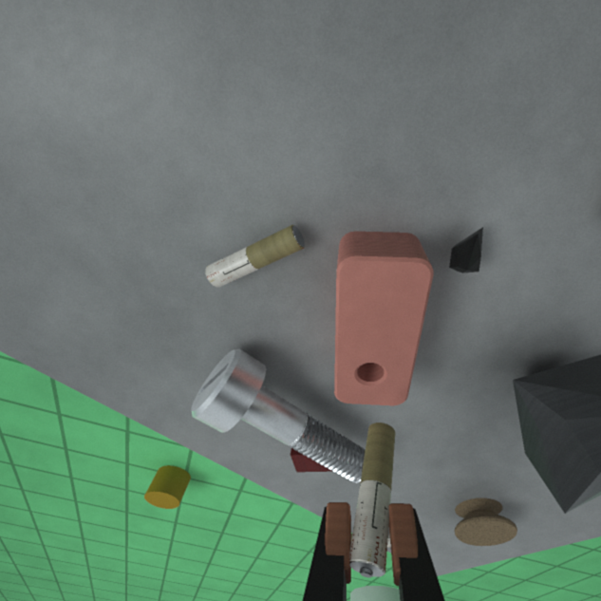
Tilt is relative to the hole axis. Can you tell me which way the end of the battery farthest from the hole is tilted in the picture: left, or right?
Left
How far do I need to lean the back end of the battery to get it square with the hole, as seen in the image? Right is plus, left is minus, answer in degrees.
10°
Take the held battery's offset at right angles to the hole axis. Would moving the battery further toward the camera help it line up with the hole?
Yes
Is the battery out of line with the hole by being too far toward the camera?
No
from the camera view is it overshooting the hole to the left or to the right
to the right
